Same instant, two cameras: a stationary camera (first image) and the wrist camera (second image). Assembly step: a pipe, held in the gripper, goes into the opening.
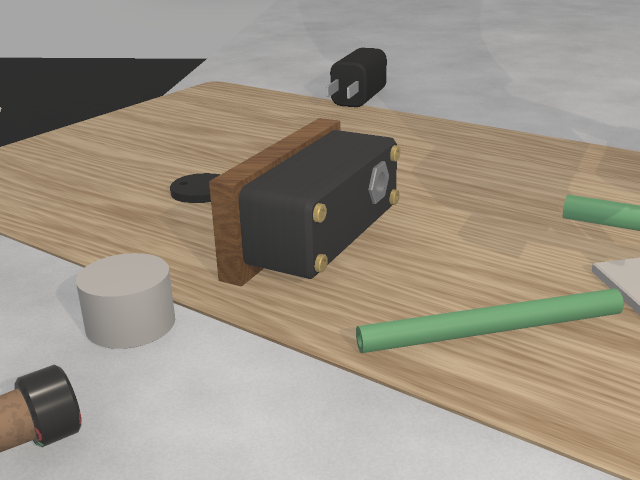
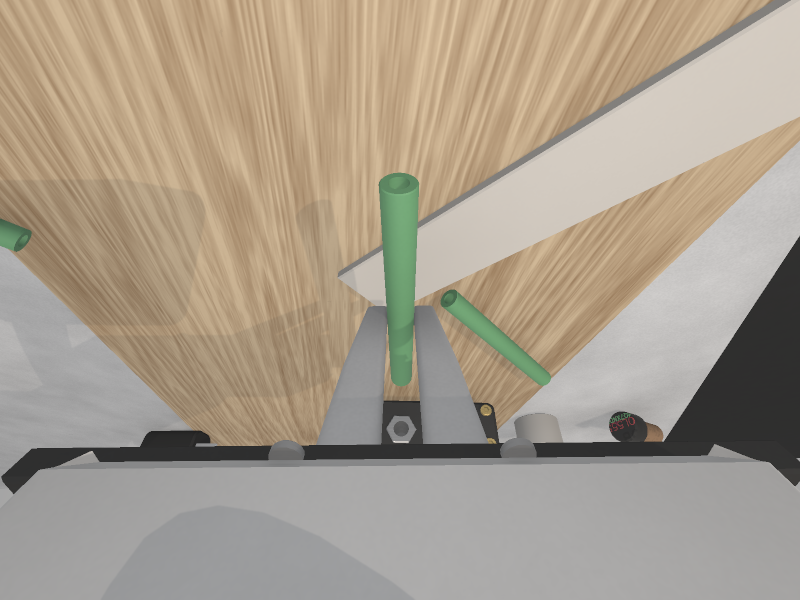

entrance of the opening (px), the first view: (381, 182)
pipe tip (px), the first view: (565, 206)
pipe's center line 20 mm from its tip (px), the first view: (628, 216)
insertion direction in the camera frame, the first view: [-0.88, -0.18, 0.43]
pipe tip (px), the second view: (401, 376)
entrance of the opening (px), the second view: (401, 428)
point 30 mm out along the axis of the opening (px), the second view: (400, 407)
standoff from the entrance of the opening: 67.8 mm
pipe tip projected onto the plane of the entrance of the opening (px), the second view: (402, 433)
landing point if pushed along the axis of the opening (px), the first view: (380, 176)
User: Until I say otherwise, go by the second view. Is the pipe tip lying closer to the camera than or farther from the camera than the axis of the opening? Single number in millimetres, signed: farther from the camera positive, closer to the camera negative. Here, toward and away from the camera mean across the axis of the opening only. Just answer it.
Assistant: -2.7
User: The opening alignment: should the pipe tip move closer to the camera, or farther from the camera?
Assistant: farther
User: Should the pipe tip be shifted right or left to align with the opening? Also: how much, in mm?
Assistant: left, 0.4 mm
